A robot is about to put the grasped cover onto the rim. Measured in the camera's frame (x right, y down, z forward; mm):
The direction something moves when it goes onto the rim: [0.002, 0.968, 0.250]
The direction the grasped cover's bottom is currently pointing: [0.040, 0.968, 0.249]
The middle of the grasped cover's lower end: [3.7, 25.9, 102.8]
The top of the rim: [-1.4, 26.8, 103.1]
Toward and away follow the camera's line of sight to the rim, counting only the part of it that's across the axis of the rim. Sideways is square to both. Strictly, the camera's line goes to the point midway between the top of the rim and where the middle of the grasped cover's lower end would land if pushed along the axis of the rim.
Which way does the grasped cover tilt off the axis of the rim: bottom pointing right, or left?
right
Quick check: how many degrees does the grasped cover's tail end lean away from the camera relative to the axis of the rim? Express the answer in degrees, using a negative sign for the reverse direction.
0.0
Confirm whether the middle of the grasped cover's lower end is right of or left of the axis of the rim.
right
